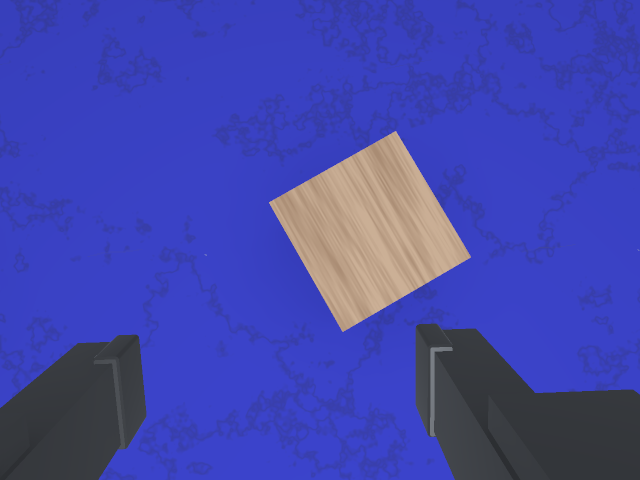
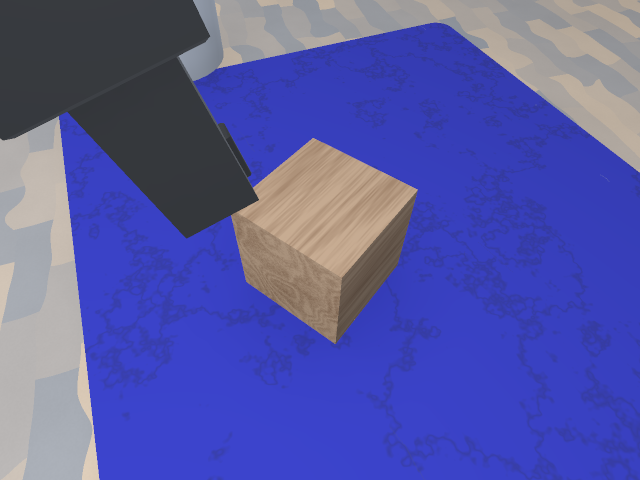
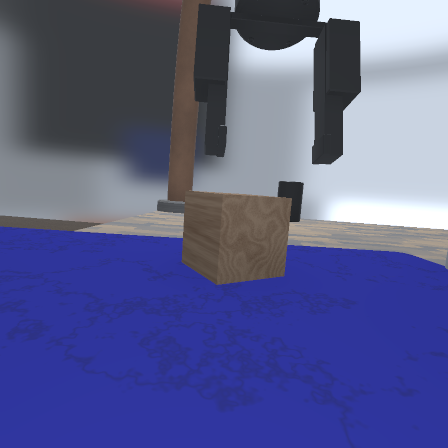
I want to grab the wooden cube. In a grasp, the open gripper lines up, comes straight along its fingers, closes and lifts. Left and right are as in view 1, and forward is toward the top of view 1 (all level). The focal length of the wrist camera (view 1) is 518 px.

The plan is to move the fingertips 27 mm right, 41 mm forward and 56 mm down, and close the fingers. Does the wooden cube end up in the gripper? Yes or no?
Yes
